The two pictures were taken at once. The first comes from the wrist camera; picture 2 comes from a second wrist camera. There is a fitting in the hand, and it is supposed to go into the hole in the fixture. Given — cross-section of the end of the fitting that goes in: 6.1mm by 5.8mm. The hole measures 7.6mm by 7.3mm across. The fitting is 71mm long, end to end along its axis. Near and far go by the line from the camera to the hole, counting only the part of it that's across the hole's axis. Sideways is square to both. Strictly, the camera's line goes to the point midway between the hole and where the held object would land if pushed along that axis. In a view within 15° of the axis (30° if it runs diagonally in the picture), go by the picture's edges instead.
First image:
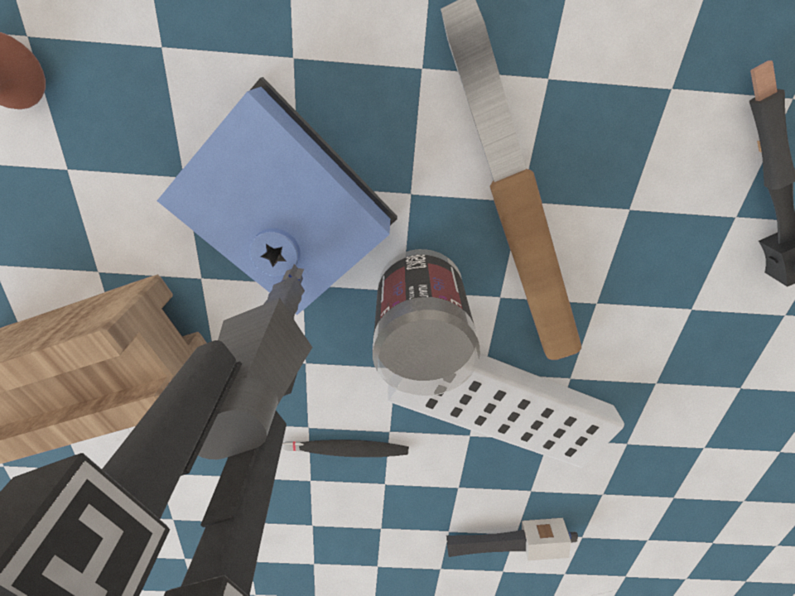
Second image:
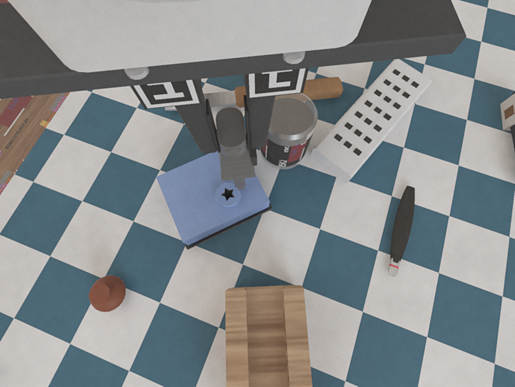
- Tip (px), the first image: (296, 271)
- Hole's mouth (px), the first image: (273, 255)
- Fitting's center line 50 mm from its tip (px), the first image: (254, 367)
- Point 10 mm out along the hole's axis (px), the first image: (265, 268)
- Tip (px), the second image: (240, 186)
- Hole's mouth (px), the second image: (228, 194)
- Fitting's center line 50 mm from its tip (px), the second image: (234, 151)
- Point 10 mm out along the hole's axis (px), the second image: (226, 188)
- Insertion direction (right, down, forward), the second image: [0.00, 0.30, 0.95]
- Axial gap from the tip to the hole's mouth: 0 mm
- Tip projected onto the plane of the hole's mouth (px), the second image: (240, 186)
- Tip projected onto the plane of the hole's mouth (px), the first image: (296, 271)
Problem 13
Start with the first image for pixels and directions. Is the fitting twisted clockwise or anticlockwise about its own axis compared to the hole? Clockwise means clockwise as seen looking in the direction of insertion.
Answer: Clockwise
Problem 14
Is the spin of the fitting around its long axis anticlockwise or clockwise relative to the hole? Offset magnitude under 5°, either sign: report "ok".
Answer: Clockwise
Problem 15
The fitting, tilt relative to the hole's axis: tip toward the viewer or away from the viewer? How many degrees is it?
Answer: 0°
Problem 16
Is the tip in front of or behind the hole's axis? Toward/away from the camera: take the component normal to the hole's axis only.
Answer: Behind
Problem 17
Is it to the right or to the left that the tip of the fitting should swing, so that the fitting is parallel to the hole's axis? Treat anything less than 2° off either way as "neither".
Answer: neither
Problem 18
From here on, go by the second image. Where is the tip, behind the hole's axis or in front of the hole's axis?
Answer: Behind
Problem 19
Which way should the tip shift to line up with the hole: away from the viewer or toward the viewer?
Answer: Toward
